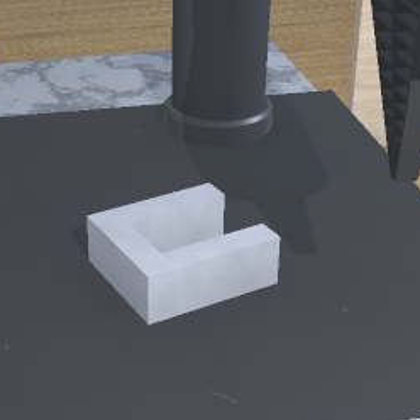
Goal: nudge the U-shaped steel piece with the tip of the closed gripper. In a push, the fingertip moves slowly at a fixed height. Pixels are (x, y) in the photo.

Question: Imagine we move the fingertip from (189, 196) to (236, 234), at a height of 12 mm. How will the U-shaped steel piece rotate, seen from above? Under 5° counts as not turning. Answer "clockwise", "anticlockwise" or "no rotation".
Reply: clockwise

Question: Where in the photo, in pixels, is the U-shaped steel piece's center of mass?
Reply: (171, 251)
